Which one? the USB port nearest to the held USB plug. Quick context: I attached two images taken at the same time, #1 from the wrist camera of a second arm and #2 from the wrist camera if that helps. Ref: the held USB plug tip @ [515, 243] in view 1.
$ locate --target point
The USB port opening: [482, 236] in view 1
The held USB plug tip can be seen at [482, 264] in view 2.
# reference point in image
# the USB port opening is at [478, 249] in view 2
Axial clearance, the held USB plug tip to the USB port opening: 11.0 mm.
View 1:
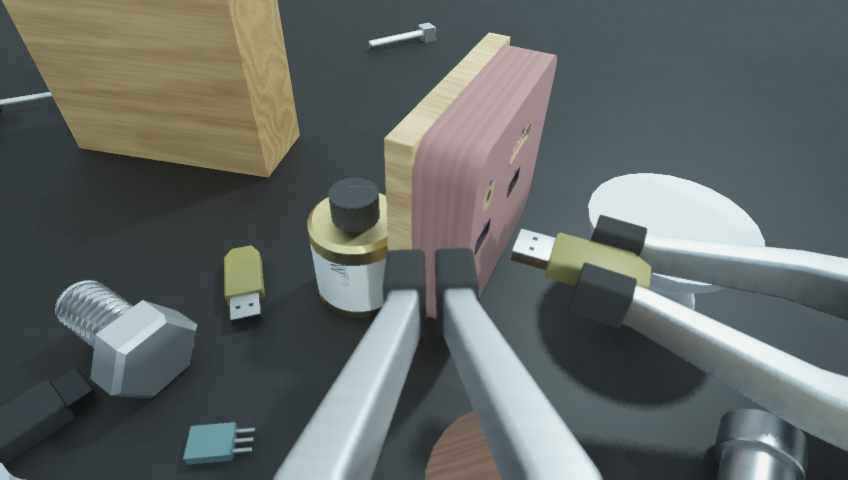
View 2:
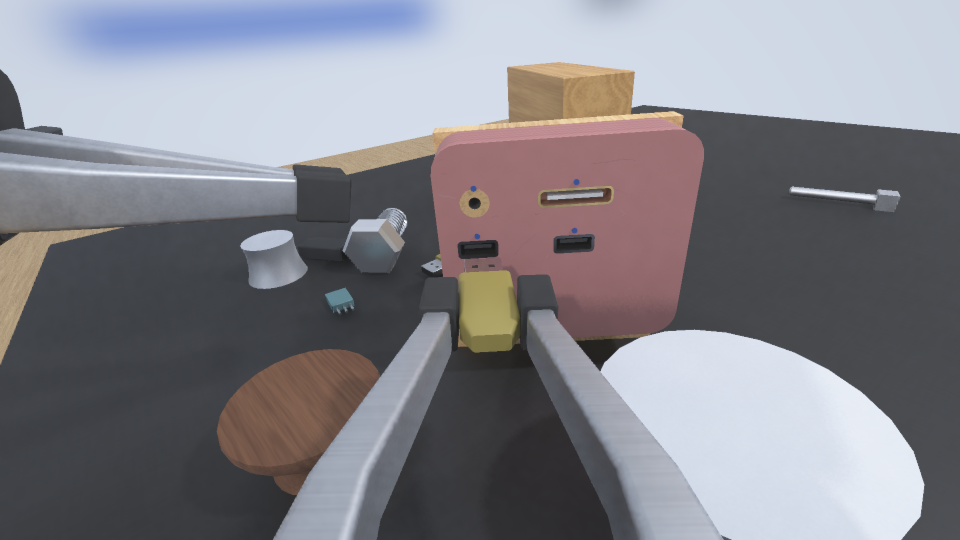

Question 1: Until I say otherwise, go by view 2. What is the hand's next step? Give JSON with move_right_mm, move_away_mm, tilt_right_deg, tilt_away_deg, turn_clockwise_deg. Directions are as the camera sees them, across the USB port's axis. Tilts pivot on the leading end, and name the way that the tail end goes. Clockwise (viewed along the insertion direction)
{"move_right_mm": -1.5, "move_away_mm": 0.0, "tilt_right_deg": -3, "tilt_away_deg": 0, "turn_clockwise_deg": -2}
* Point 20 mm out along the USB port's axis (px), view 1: [540, 255]
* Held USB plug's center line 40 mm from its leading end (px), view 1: [640, 279]
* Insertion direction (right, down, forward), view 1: [-0.90, -0.31, 0.30]
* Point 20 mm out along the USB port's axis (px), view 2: [477, 277]
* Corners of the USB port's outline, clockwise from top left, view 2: [460, 244], [495, 242], [495, 254], [461, 256]
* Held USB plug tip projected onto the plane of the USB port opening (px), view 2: [482, 249]
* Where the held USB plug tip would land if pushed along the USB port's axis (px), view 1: [484, 233]
